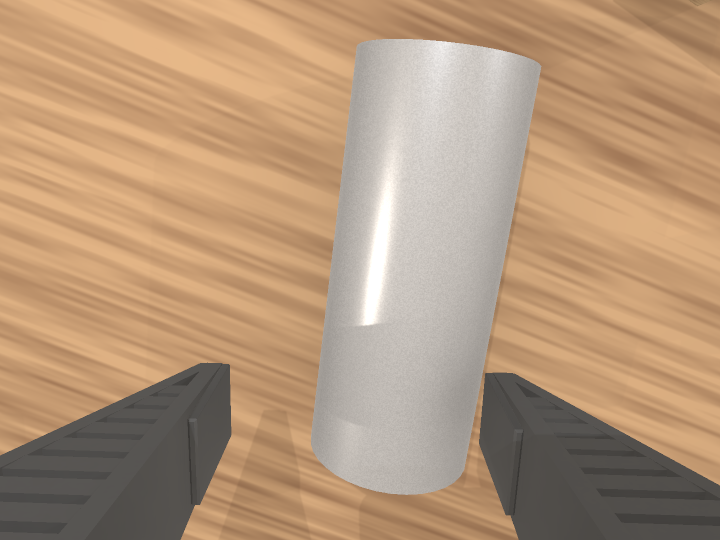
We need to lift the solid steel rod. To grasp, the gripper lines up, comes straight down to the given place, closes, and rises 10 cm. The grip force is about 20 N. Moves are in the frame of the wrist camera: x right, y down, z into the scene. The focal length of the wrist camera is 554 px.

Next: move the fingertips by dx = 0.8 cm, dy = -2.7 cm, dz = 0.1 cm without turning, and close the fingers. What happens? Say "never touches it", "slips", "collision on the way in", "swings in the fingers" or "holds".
slips

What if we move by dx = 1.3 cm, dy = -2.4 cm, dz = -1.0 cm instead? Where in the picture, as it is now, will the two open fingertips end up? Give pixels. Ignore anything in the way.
[292, 278] and [569, 287]

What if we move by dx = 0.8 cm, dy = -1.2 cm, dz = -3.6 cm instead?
[230, 372] and [605, 385]
